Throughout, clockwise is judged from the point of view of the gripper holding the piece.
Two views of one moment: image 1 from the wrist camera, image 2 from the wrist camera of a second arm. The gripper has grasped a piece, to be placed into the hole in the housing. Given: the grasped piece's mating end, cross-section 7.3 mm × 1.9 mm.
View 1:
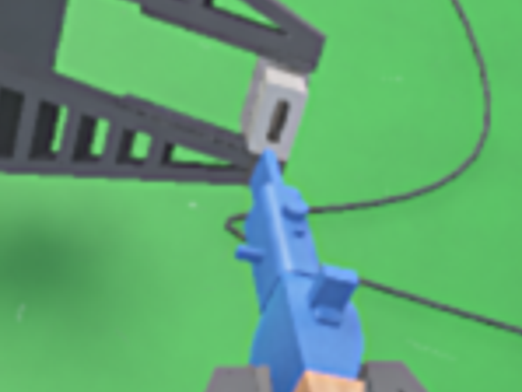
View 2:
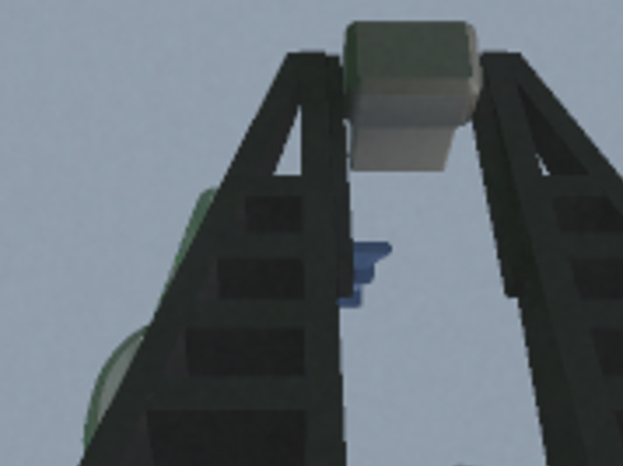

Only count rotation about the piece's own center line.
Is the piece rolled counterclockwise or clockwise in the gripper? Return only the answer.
clockwise

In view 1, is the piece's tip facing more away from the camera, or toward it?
away
